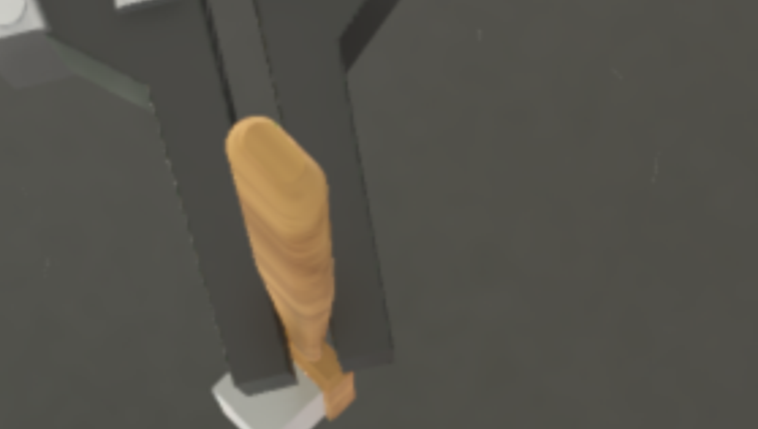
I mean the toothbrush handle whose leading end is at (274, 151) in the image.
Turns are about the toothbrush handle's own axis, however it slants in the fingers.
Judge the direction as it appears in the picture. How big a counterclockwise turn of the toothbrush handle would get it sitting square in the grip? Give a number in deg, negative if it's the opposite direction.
-30.4
